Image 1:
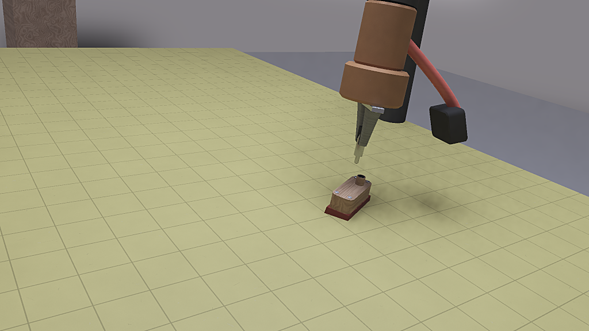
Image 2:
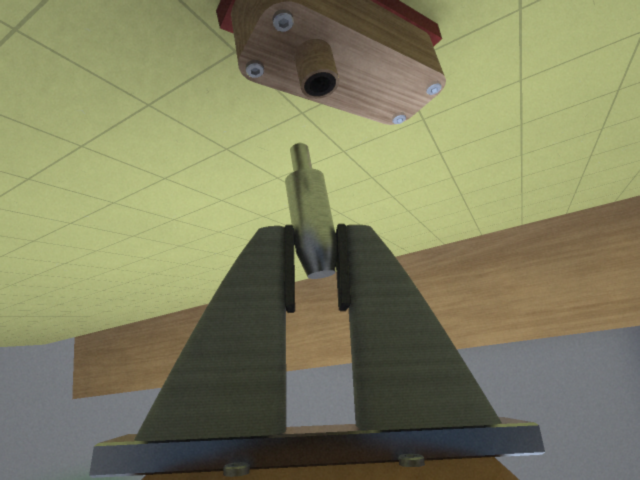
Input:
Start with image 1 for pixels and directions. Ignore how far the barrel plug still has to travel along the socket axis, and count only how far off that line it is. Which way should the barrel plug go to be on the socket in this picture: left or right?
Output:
right
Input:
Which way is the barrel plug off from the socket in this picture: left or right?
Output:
left
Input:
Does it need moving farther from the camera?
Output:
No.
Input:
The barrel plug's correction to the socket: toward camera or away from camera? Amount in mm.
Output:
Toward camera, 6.0 mm.
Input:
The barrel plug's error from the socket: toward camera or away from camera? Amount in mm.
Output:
Away from camera, 6.0 mm.
